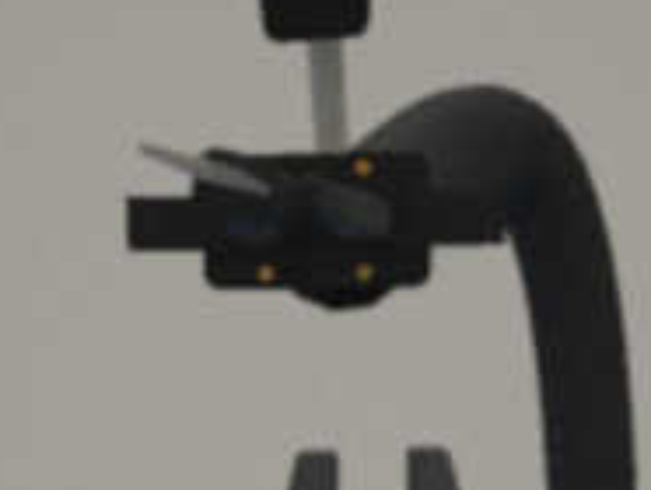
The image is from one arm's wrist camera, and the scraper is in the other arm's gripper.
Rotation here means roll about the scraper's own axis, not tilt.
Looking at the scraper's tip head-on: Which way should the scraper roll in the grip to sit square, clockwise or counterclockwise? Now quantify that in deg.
Counterclockwise, 15°
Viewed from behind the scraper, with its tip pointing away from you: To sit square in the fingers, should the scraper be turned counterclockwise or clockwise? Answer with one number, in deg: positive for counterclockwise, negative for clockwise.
-15
